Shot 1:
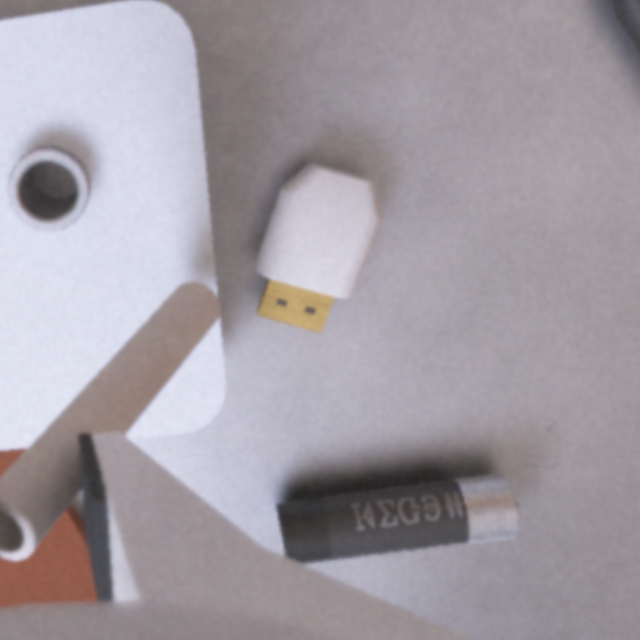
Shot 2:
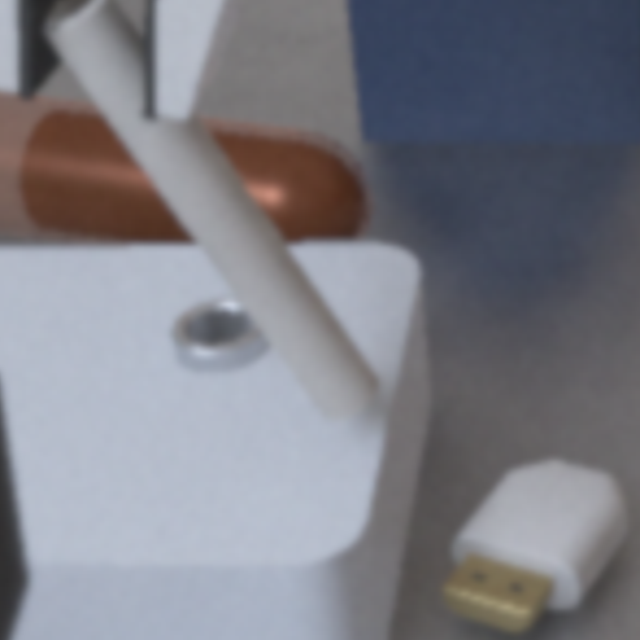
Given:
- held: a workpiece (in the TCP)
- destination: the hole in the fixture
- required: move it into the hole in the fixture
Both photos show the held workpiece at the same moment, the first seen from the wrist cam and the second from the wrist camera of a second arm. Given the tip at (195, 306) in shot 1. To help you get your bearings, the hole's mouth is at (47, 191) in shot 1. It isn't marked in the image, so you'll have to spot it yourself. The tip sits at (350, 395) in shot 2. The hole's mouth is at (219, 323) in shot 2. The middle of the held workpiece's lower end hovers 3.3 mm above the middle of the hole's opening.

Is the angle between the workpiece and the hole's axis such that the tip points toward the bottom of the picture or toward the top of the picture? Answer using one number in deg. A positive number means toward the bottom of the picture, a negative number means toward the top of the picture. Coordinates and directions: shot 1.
-9
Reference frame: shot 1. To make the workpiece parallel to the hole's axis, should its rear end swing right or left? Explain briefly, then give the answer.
Tip at (195, 306)
50 mm back along its center line: (75, 445)
If it were straight, that would be at (205, 411)
The difference has a component of 128.9 px left
At about 6.99 px/mm, that's 128.9 / 6.99 = 18.4 mm
Its rear end leans asin(18.4 / 50) = 22° that way, so its tip points right
=> right
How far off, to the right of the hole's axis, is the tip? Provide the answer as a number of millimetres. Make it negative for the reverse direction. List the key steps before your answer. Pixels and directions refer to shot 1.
Tip at (195, 306), hole at (47, 191)
Gap along the axis ≈ 3.3 mm
Pushed straight in, it lands at (195, 300)
Its miss has a component of 150.3 px right
Scale that way ≈ 5.37 px/mm
Offset = 150.3 / 5.37 = 28.0 mm
=> 28.0
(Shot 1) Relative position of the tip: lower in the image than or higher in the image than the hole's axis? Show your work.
Tip at (195, 306), hole at (47, 191)
Gap along the axis ≈ 3.3 mm
Pushed straight in, it lands at (195, 300)
Its miss has a component of 105.6 px toward the bottom of the picture
Scale that way ≈ 5.27 px/mm
Offset = 105.6 / 5.27 = 20.0 mm
=> lower
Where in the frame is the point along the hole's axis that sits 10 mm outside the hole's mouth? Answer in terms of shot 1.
(41, 201)
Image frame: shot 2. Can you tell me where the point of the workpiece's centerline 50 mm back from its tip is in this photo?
(165, 135)
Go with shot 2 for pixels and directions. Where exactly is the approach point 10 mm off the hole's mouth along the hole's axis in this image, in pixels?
(210, 269)
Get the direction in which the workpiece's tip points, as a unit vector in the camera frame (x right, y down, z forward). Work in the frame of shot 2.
[0.47, 0.73, 0.50]
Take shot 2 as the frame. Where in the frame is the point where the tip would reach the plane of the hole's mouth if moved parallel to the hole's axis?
(352, 414)
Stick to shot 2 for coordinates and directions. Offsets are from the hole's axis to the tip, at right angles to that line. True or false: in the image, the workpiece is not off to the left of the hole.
True
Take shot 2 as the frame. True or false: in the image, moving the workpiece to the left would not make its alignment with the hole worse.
True
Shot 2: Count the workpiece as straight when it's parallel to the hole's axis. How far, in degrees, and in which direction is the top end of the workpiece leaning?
24° to the left
